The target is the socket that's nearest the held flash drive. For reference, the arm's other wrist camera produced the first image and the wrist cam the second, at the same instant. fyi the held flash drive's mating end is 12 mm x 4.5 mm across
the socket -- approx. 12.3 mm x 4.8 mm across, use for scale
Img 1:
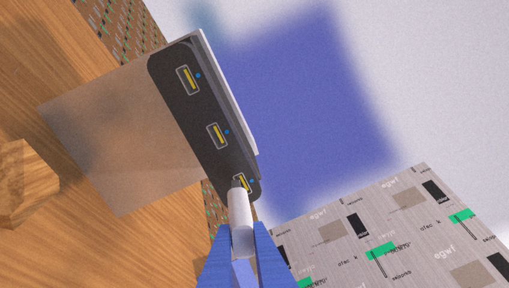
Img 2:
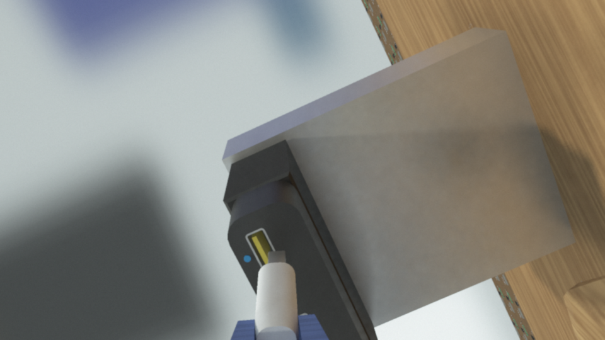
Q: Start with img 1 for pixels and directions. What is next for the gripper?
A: Twist the held flash drive 21 degrees anticlockwise, as seen from its tail end. Move the held flash drive 3.6 mm to the right and 2.1 mm away from the viewer. Then push it straight in.

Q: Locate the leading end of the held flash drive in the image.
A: (236, 190)

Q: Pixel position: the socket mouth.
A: (242, 184)

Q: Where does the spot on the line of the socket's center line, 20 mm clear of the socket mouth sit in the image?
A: (245, 204)

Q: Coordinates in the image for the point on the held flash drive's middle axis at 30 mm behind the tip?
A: (241, 226)

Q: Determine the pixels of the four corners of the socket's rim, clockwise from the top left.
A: (233, 177), (241, 173), (251, 192), (243, 195)

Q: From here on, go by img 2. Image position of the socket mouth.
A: (263, 251)

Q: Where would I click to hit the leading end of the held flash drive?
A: (278, 271)

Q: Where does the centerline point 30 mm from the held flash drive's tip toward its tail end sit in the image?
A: (277, 332)

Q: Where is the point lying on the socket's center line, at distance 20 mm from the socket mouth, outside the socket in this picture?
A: (263, 284)

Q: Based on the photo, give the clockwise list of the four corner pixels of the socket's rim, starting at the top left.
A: (246, 236), (262, 229), (280, 265), (265, 272)

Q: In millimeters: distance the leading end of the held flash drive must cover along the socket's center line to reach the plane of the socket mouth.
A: 9.4 mm

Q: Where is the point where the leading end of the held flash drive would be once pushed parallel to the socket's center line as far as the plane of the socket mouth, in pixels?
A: (277, 256)

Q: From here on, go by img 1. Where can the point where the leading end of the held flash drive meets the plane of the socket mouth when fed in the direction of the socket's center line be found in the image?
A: (235, 181)

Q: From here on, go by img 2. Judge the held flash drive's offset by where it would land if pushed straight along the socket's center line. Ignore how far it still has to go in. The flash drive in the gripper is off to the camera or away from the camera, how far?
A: Away from the camera, 1.7 mm.
